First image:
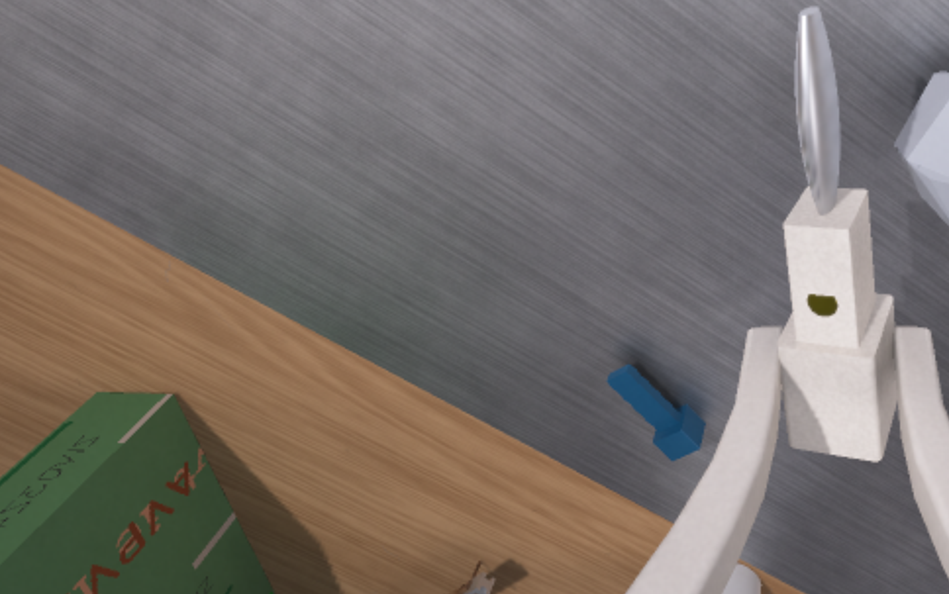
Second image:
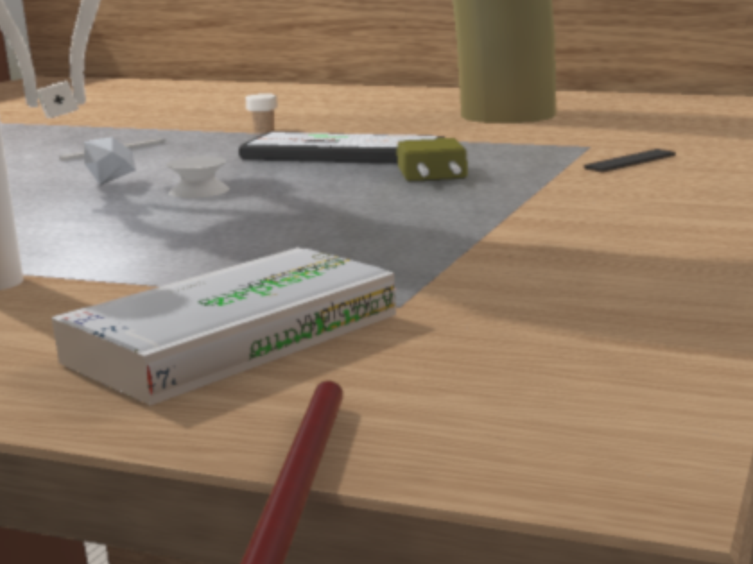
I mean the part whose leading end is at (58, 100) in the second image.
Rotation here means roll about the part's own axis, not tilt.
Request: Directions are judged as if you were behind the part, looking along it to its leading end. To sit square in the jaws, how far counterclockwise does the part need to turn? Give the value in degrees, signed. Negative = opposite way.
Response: 15.5
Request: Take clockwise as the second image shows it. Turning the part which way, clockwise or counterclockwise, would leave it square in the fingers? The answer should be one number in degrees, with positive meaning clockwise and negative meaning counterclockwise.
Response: 15.5
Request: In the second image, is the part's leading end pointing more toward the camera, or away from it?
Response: toward
